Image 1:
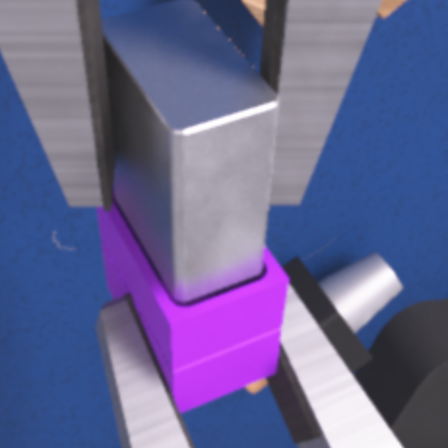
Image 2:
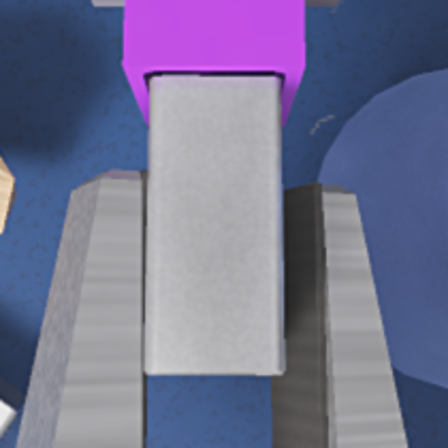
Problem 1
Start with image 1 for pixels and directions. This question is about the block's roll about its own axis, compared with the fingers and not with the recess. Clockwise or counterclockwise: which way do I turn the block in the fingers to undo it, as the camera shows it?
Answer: clockwise
